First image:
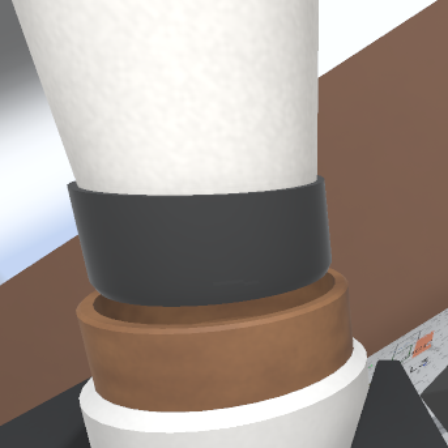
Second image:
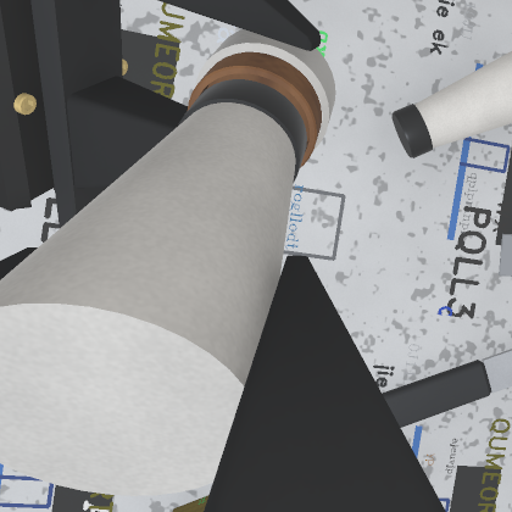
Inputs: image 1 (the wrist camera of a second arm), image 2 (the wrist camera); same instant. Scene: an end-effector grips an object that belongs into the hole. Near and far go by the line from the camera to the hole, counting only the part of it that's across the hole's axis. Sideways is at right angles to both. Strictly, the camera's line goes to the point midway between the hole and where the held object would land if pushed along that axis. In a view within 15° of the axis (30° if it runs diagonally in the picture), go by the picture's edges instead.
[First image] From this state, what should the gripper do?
It's lined up and straight, so push it straight in.
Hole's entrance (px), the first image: (223, 288)
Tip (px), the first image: (221, 274)
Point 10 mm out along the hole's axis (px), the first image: (209, 200)
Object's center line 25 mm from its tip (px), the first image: (184, 34)
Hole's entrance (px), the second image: (252, 127)
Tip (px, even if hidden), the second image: (251, 130)
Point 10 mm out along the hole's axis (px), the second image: (240, 149)
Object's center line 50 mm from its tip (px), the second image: (165, 291)
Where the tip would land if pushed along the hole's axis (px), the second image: (252, 127)
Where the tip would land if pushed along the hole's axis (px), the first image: (223, 288)
